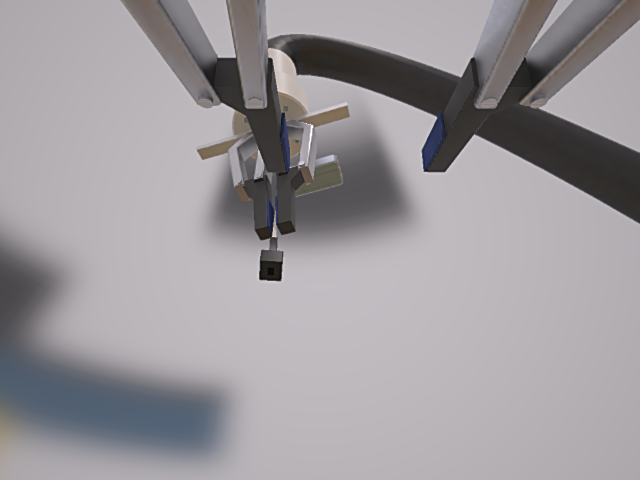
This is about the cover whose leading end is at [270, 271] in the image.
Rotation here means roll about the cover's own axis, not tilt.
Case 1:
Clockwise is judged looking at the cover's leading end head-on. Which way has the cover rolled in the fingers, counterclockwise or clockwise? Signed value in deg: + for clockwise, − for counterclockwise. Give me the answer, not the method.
22

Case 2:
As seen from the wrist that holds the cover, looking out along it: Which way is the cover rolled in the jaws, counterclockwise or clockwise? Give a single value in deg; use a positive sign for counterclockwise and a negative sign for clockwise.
22

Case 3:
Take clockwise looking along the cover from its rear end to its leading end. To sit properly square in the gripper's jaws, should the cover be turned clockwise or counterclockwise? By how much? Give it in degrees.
22 degrees clockwise
